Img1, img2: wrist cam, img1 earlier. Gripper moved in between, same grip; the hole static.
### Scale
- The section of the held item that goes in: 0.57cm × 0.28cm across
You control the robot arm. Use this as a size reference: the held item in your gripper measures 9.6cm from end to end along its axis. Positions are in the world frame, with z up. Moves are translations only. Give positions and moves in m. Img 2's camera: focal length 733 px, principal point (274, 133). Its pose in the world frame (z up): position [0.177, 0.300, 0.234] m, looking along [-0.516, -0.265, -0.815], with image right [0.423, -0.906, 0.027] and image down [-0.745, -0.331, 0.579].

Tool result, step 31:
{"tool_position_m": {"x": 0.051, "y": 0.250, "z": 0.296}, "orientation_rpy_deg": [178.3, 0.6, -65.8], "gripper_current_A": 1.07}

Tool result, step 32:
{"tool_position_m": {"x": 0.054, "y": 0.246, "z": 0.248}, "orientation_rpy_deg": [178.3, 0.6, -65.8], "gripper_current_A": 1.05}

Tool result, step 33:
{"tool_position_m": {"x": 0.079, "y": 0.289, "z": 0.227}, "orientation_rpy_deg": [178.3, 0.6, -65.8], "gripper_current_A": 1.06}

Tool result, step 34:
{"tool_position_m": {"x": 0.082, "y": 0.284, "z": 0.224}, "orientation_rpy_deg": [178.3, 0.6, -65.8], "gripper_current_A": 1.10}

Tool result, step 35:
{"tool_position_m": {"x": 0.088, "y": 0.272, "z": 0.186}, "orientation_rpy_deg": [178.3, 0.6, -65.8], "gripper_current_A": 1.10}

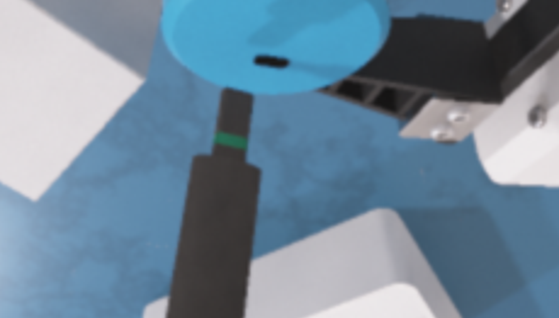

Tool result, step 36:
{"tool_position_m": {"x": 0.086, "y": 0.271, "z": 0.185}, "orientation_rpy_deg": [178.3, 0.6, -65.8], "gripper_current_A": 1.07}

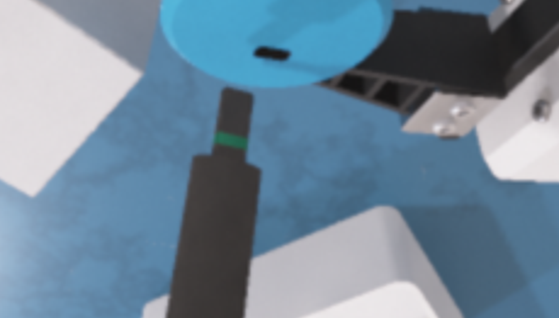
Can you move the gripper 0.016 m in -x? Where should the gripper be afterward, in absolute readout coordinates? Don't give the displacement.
{"x": 0.070, "y": 0.271, "z": 0.185}
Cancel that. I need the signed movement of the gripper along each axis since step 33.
{"x": 0.007, "y": -0.018, "z": -0.042}
